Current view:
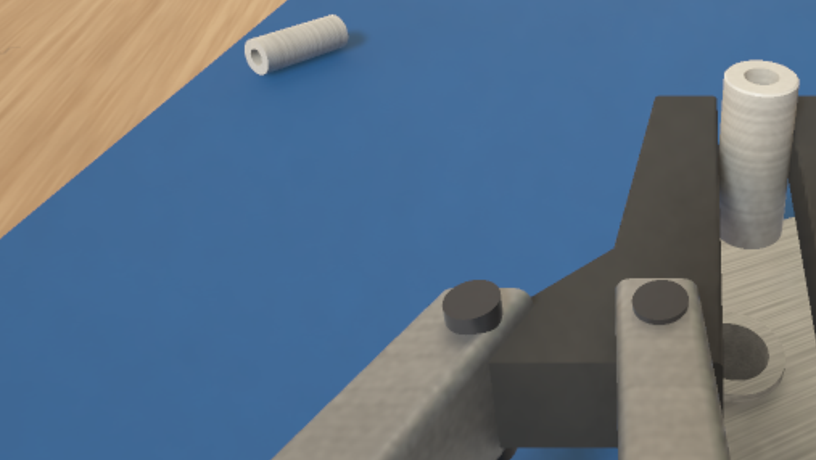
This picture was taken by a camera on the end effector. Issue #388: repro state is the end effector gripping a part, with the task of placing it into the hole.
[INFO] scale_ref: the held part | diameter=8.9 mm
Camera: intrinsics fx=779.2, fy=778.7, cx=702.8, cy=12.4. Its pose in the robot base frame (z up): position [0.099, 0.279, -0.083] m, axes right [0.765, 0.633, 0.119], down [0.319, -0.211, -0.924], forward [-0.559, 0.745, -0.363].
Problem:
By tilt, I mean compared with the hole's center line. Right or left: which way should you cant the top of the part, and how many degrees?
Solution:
Right, 3 degrees

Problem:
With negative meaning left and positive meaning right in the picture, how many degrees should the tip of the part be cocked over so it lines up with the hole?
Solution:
-3°

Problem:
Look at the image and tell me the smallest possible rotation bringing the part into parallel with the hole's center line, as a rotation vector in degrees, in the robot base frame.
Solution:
[-4, 2, 0]

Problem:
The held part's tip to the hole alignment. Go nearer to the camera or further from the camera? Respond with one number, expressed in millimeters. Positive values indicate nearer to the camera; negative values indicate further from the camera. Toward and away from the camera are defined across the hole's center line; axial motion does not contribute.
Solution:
5.2

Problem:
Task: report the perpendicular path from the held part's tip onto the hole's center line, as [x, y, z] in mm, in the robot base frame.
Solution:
[3.3, -4.1, 0.0]

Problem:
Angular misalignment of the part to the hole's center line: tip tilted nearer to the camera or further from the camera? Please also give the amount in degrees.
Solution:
Further, 2°

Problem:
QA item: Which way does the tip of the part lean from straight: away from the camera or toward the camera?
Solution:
The tip leans 2° away from the camera.

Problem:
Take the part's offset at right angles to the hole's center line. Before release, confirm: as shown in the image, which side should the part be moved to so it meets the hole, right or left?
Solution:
Right

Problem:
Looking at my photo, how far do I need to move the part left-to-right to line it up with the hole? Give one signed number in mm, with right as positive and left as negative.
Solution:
+0.8 mm

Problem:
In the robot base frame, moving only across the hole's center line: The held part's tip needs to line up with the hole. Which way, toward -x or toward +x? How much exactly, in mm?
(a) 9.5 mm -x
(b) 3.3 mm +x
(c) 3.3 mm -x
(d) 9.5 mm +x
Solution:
b

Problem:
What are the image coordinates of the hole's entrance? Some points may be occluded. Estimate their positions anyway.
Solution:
(732, 350)

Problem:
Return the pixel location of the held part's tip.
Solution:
(747, 226)

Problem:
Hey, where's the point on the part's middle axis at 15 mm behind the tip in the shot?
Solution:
(757, 126)

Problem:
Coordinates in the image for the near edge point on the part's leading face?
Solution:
(743, 248)

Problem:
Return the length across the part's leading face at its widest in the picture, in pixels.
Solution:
69 px

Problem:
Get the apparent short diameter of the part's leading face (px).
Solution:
44 px

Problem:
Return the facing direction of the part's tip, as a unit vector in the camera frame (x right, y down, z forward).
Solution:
[-0.05, 0.92, 0.40]

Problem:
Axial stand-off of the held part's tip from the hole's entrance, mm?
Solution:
15.7 mm

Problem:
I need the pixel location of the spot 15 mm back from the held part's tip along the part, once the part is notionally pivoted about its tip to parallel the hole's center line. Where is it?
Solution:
(764, 124)

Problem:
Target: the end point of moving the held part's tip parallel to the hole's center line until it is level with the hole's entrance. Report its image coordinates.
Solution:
(731, 321)
